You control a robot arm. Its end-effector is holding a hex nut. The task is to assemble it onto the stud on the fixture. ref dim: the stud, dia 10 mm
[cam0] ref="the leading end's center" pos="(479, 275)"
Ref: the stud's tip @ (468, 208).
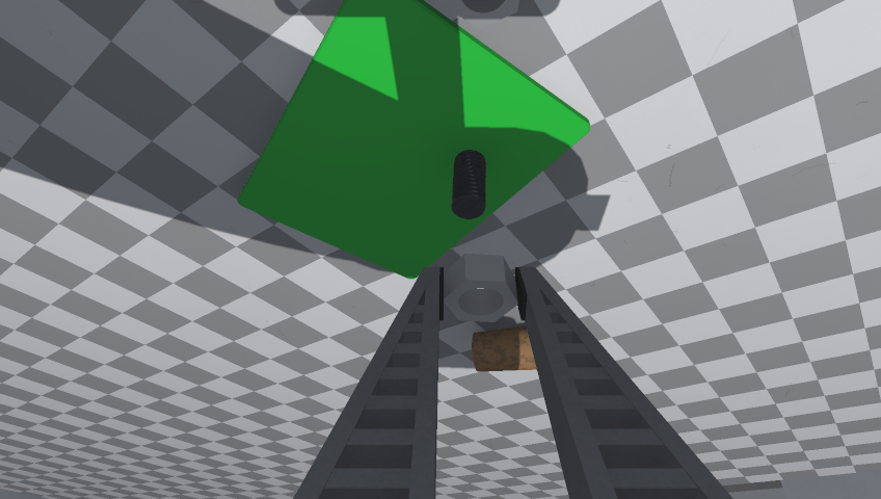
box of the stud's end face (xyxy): [451, 196, 485, 219]
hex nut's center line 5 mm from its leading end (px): (480, 290)
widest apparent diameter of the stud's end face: 34 px
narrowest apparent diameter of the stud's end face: 23 px
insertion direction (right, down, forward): [0.06, -0.79, 0.62]
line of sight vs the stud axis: 47°
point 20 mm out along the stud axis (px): (465, 265)
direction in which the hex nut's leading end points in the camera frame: [0.00, -0.73, 0.68]
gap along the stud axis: 23 mm
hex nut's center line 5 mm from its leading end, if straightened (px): (479, 291)
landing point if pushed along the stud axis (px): (480, 208)
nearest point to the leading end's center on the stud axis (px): (465, 275)
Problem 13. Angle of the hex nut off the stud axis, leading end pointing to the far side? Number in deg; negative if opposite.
+5
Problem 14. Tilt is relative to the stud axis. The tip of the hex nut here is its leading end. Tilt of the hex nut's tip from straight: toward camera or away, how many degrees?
Away, 5°
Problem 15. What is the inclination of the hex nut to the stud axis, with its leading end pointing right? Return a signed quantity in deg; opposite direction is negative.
-3
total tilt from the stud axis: 6°
